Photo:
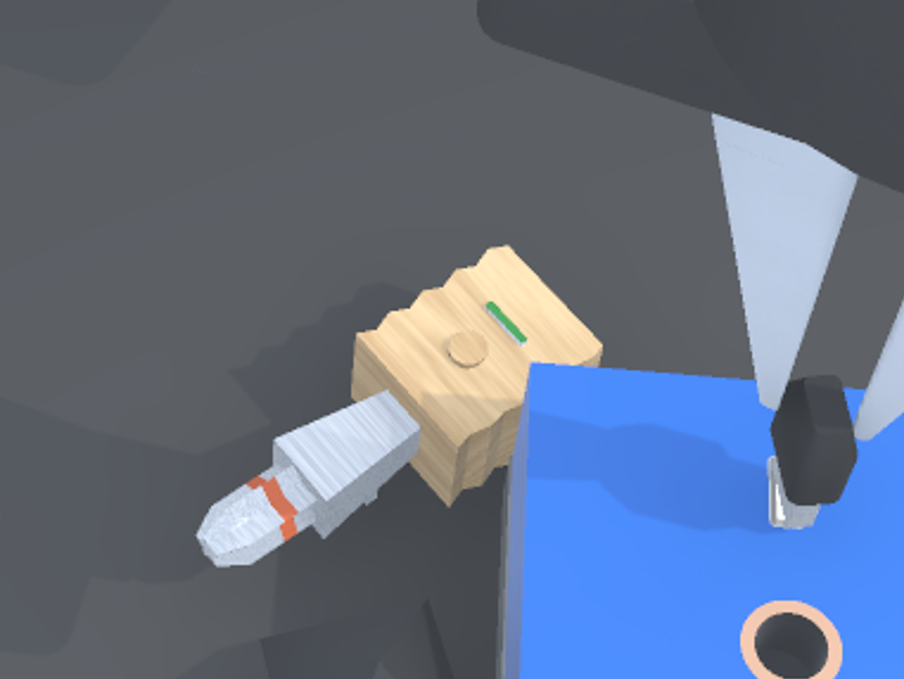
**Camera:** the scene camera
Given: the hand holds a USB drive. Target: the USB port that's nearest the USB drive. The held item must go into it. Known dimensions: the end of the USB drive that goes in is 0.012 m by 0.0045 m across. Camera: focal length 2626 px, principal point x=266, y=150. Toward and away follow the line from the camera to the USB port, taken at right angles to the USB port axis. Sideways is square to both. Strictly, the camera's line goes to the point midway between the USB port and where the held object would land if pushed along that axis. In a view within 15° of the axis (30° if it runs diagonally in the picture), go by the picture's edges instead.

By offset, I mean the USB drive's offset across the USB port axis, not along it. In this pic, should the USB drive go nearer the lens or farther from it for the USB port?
Farther

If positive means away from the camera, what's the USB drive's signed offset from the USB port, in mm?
-2.7 mm

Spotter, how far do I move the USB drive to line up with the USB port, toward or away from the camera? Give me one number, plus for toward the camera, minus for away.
-2.7 mm

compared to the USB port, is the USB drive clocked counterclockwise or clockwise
counterclockwise

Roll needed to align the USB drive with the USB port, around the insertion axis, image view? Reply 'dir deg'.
cw 11

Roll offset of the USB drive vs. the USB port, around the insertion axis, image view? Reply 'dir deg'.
ccw 11

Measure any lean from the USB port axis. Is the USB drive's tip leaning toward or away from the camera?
It's leaning away from the camera.

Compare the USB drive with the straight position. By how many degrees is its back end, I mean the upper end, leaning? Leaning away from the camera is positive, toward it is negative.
-2°

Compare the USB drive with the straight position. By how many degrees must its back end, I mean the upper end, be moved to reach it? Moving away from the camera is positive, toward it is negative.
+2°

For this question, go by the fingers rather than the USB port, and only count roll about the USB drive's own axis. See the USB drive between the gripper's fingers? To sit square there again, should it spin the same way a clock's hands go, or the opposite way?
It should spin the same way as a clock's hands, by 28°.

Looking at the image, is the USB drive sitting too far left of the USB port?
No
